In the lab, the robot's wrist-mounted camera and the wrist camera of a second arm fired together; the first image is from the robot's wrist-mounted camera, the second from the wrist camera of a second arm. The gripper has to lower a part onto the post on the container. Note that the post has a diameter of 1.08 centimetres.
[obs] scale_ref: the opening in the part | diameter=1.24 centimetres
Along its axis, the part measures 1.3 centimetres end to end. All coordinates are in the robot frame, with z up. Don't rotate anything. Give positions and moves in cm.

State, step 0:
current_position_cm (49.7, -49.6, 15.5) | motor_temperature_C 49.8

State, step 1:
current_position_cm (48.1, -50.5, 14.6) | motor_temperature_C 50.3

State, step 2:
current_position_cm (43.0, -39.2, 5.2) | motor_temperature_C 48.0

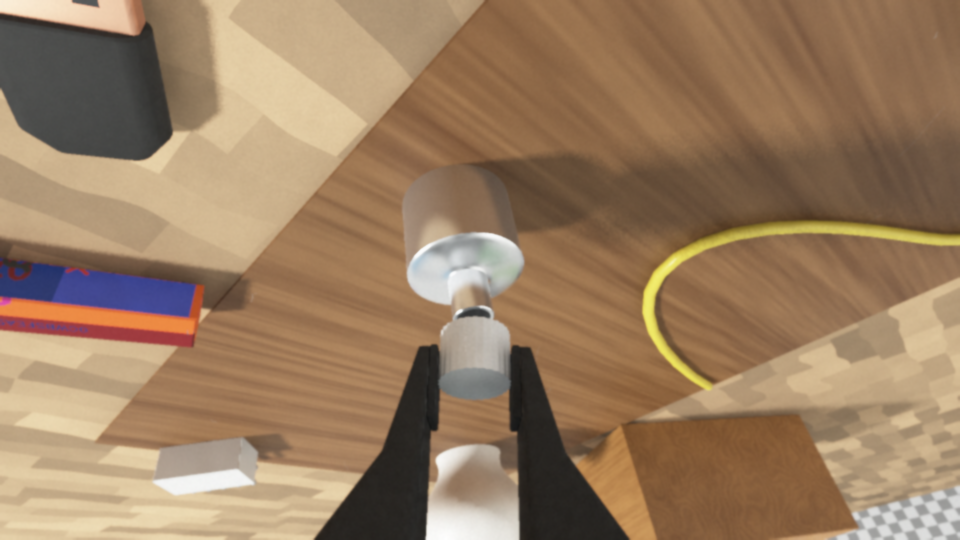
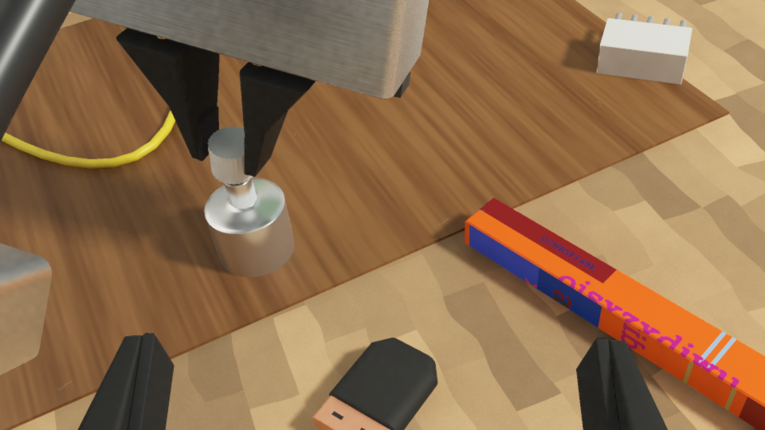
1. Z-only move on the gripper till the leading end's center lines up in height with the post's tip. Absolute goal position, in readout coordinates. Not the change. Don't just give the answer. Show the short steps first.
Now at (43.0, -39.2, 5.2)
Move by (0.0, 0.0, -0.5)
x: 43.0 + 0.0 = 43.0
y: -39.2 + 0.0 = -39.2
z: 5.2 - 0.5 = 4.7
Answer: (43.0, -39.2, 4.7)

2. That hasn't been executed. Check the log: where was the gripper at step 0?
(49.7, -49.6, 15.5)
